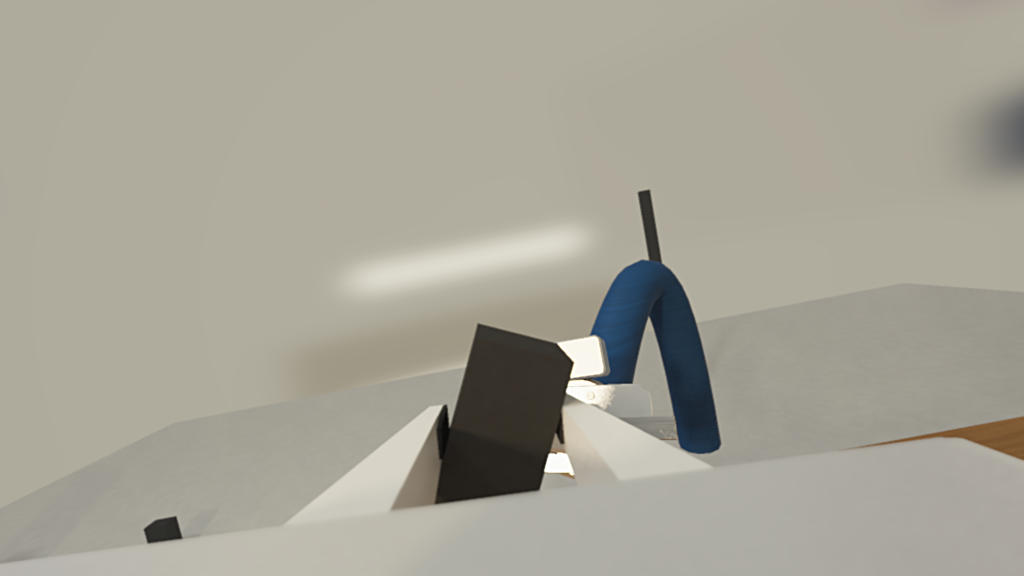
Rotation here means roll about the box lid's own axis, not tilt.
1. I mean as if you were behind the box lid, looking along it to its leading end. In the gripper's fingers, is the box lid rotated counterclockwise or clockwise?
clockwise
